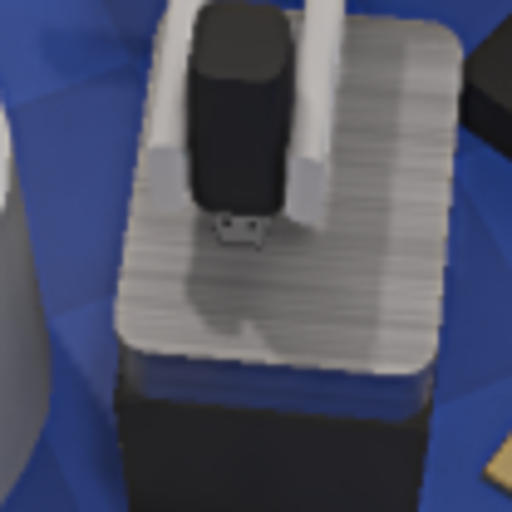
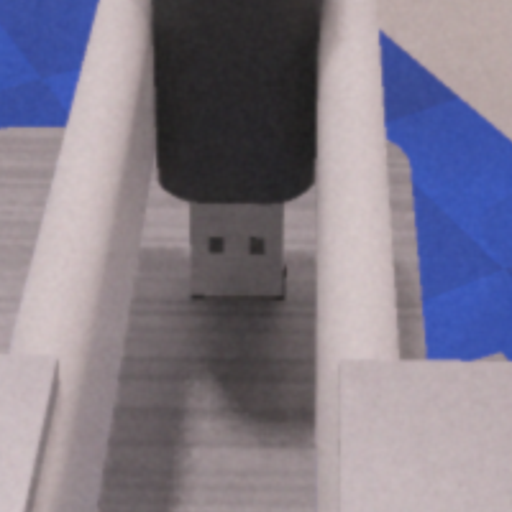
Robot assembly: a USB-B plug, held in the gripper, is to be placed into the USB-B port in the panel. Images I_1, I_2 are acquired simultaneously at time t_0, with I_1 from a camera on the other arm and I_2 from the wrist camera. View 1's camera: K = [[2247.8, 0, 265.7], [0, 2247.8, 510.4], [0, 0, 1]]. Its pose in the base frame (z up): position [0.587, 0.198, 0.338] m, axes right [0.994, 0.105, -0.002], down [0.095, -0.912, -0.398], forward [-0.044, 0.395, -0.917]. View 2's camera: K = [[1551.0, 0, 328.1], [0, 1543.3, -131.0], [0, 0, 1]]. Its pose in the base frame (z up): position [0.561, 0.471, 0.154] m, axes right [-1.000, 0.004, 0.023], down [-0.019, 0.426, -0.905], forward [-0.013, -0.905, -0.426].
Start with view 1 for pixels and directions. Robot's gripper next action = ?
It's lined up and straight, so guide it straight in.
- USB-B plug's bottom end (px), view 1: (243, 222)
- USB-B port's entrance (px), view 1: (242, 222)
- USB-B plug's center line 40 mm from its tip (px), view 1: (239, 57)
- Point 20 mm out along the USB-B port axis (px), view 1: (240, 145)
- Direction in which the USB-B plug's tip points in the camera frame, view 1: [0.00, 0.40, 0.92]
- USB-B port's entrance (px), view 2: (240, 271)
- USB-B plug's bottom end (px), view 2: (238, 270)
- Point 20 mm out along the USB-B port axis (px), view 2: (239, 83)
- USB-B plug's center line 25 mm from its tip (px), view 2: (237, 31)
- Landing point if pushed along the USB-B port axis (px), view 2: (238, 271)
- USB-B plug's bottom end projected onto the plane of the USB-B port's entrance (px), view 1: (243, 222)
